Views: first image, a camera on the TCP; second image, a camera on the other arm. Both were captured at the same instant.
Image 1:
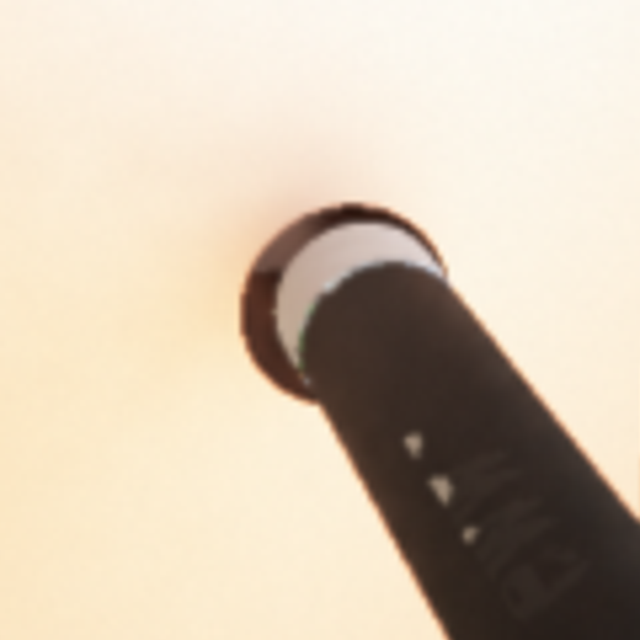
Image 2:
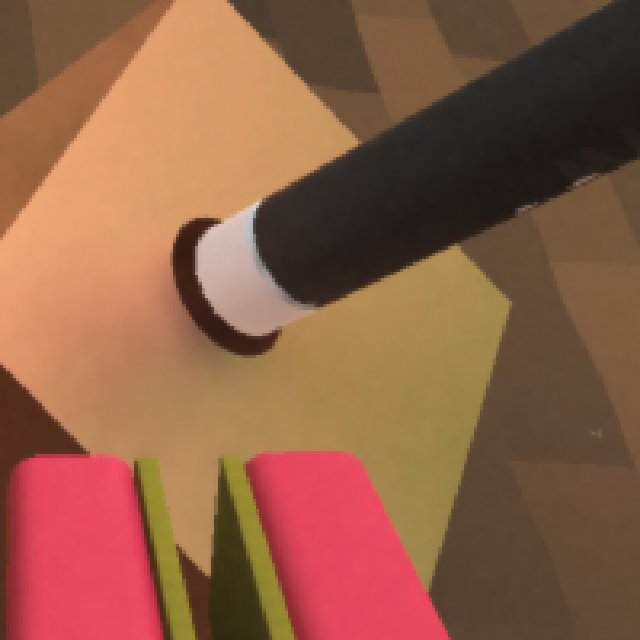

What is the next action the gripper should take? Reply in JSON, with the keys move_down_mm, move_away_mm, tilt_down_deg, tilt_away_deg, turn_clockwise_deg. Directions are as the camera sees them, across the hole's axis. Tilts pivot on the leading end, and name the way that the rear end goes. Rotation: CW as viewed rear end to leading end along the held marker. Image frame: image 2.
{"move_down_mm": -0.1, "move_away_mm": 1.4, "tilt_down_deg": 0, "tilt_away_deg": 0, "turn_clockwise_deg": 0}
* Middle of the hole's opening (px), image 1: (346, 307)
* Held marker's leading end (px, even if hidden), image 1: (356, 300)
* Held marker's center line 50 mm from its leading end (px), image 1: (548, 588)
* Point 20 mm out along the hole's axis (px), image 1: (406, 402)
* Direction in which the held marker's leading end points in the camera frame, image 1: [-0.23, -0.33, 0.92]
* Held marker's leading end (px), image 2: (234, 283)
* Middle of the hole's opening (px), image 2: (228, 285)
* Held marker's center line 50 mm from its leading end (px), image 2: (608, 89)
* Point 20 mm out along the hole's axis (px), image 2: (355, 219)
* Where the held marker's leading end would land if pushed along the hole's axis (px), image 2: (222, 289)
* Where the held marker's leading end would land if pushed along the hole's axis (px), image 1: (351, 292)
